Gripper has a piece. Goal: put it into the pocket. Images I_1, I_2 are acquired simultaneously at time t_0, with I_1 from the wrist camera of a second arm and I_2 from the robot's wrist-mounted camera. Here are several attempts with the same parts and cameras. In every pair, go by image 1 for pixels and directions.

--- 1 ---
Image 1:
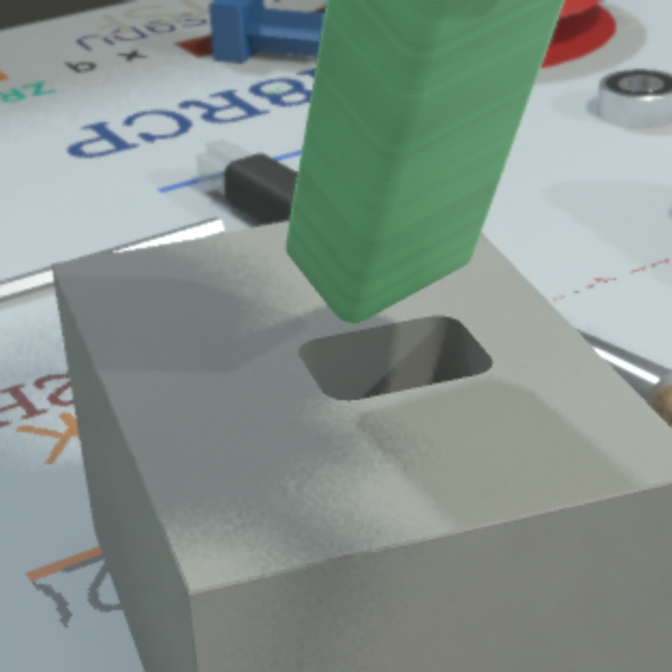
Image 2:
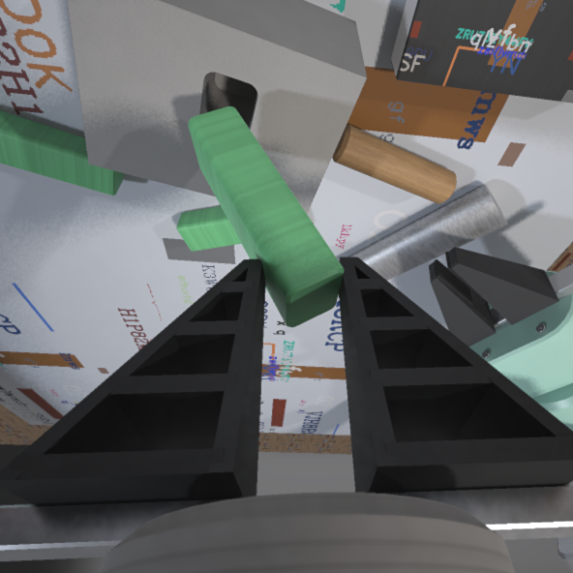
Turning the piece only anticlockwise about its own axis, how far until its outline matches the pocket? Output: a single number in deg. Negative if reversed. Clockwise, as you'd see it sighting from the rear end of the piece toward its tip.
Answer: -19

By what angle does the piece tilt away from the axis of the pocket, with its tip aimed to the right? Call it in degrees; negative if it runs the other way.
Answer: -10

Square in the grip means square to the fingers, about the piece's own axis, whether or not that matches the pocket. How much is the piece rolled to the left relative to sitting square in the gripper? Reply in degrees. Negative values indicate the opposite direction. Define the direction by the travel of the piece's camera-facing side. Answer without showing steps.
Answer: +2

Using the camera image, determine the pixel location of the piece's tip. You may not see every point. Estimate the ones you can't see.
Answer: (378,252)

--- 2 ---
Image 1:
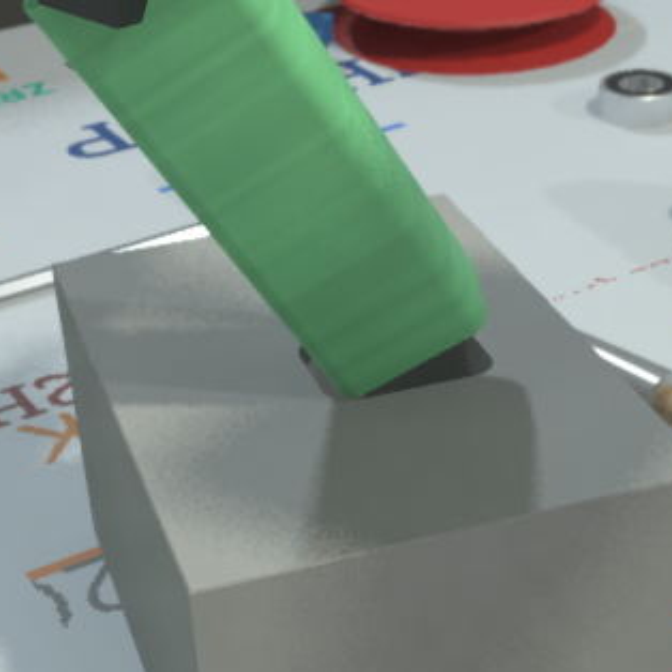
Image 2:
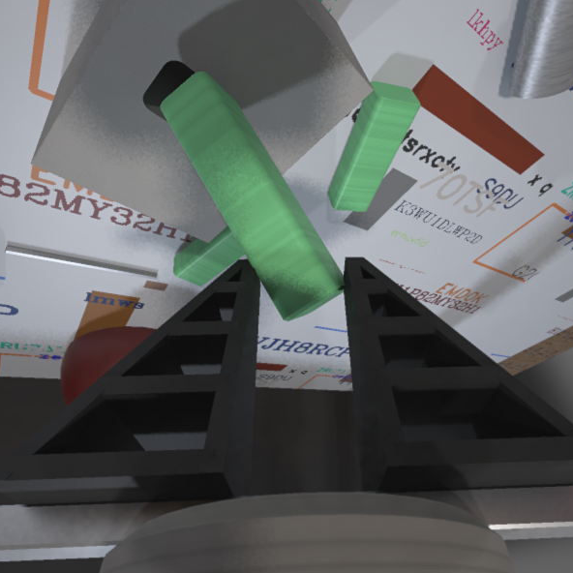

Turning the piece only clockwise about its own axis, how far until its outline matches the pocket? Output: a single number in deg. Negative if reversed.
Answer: -15

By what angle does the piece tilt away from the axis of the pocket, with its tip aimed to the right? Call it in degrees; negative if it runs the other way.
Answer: +29

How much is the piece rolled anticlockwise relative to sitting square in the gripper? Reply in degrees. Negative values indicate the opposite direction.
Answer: +19

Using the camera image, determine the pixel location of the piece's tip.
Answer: (411,332)

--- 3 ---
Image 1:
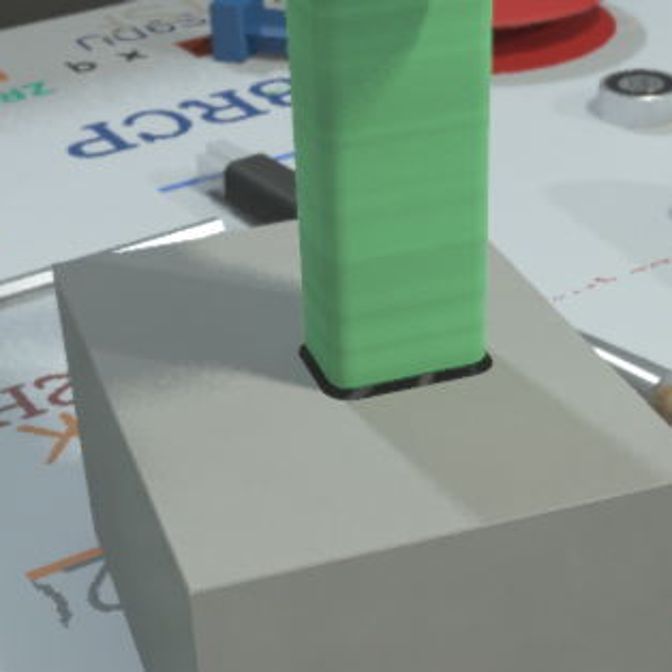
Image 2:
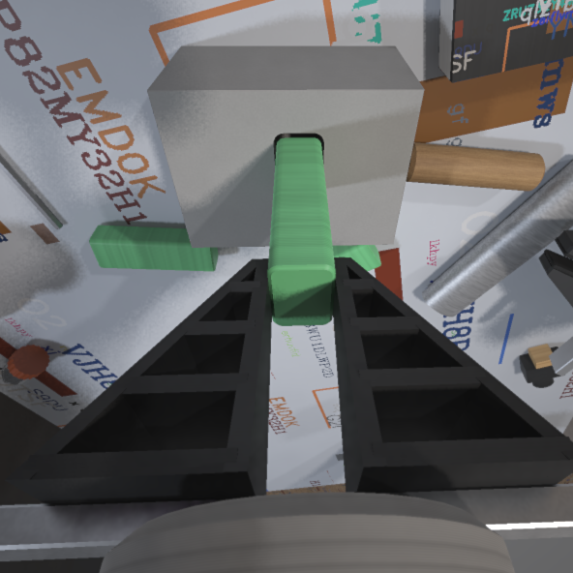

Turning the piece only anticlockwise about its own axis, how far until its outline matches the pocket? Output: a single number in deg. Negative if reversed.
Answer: 0

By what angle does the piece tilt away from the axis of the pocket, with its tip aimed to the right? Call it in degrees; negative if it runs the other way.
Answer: 0

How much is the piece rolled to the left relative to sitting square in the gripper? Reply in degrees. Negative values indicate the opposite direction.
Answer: 0

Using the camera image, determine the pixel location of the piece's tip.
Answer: (394,353)

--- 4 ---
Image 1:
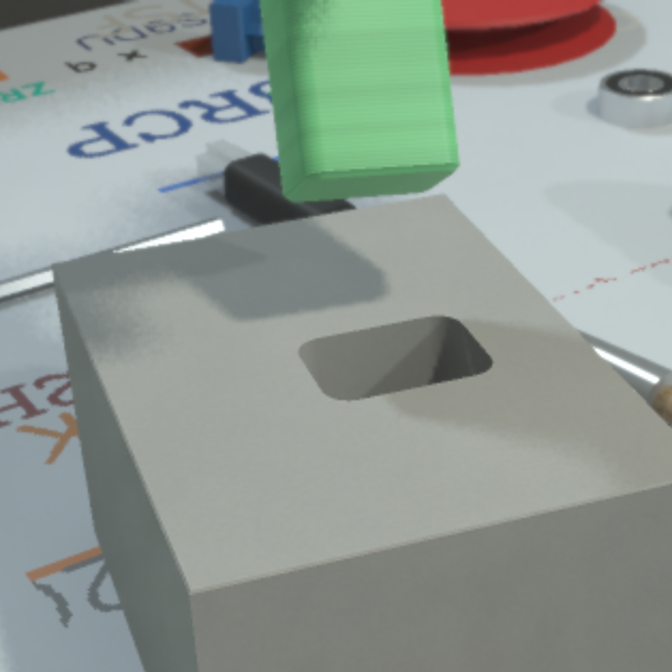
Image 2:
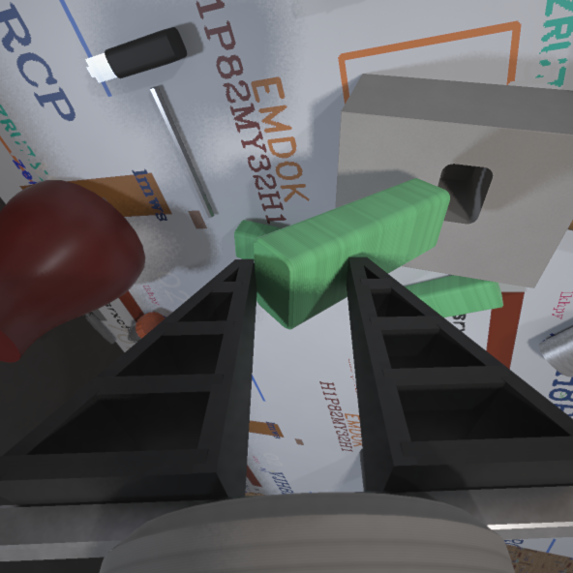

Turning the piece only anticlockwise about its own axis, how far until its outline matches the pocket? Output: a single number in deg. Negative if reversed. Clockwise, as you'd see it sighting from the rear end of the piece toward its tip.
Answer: 0

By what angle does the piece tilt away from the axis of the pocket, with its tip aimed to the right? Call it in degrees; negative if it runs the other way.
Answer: +5

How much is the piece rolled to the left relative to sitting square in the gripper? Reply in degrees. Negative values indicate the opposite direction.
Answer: +5

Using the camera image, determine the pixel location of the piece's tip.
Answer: (371,186)

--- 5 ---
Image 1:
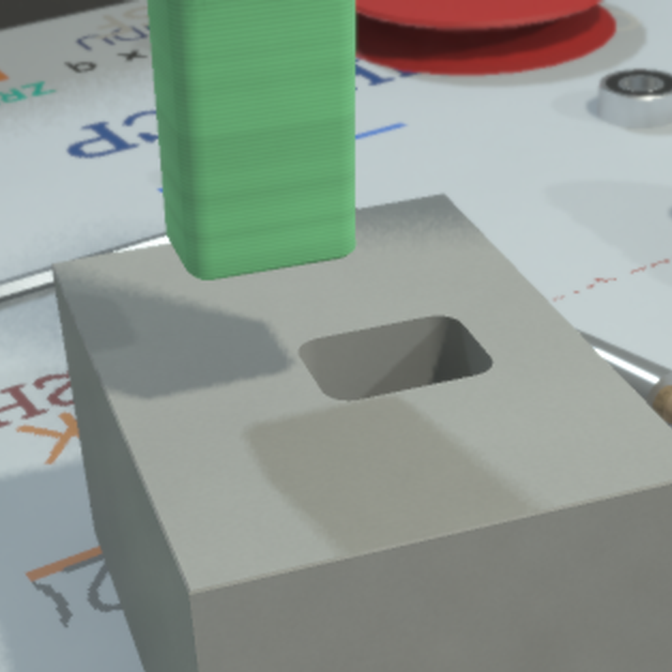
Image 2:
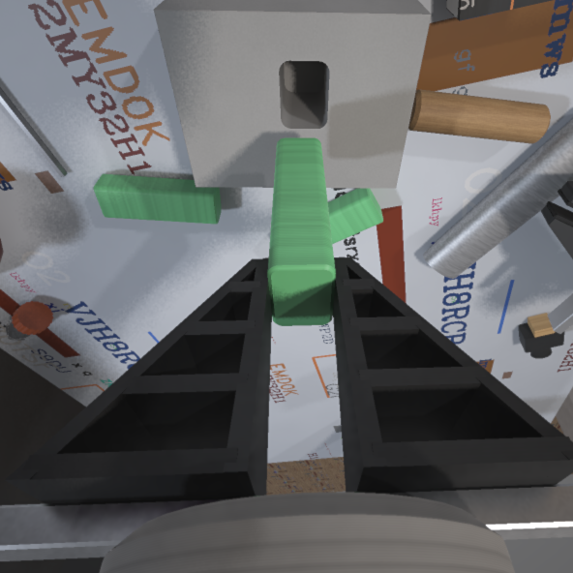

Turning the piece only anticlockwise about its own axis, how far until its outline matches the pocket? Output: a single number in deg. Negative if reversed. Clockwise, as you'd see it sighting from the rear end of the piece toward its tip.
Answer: -1

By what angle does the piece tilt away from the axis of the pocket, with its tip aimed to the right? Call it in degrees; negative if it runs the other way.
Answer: -2

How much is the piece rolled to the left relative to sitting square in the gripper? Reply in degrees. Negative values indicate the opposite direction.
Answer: 0

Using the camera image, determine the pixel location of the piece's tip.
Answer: (260,245)
